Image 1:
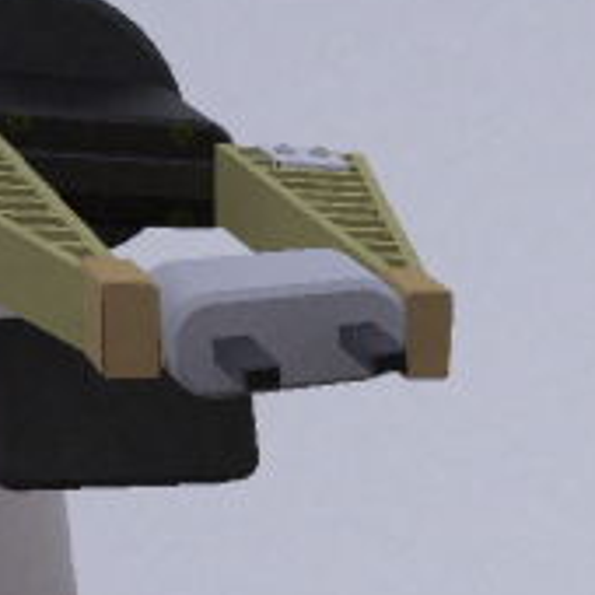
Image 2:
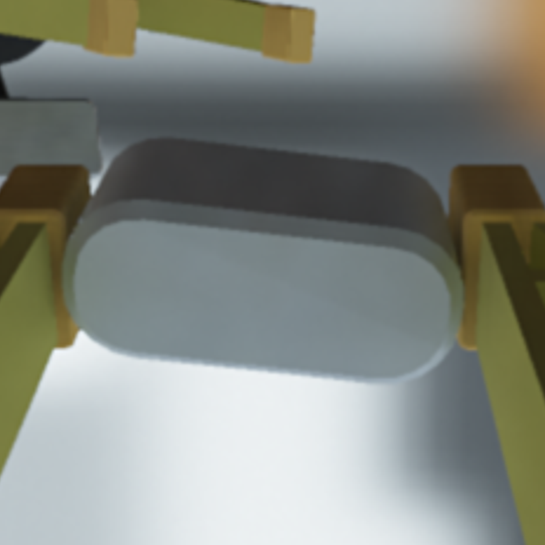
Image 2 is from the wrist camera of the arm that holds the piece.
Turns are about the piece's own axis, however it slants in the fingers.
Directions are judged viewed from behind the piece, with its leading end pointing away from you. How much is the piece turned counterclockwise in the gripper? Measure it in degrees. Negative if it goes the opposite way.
-7
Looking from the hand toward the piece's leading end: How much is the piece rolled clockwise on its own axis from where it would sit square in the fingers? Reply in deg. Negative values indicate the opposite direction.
7
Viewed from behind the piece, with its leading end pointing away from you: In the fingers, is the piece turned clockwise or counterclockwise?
clockwise
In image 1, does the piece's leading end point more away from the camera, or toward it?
toward
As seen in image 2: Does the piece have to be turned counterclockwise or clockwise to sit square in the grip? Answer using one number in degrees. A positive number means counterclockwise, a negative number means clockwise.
7
